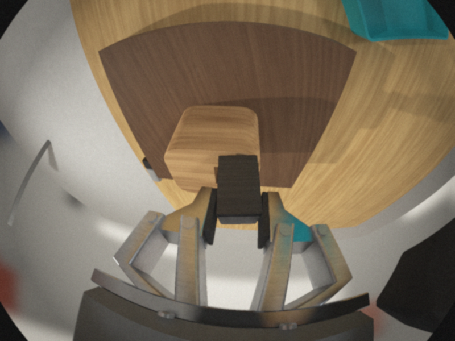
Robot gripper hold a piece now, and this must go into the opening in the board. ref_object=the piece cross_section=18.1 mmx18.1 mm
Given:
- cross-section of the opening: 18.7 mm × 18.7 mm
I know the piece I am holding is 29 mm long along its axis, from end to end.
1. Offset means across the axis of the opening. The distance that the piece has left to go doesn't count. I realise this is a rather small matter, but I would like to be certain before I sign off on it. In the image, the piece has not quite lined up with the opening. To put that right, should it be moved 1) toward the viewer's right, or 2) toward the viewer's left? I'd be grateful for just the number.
2
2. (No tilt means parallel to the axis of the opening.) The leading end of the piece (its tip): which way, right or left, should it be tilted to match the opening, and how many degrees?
Right, 4.9°
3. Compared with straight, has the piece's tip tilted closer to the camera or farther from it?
Closer to the camera.
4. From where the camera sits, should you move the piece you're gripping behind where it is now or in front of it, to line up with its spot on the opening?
Behind
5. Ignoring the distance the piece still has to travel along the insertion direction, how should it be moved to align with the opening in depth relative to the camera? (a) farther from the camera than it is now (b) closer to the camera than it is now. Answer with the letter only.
a
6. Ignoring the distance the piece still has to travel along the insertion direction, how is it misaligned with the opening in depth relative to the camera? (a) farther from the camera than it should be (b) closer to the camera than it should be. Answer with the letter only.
b
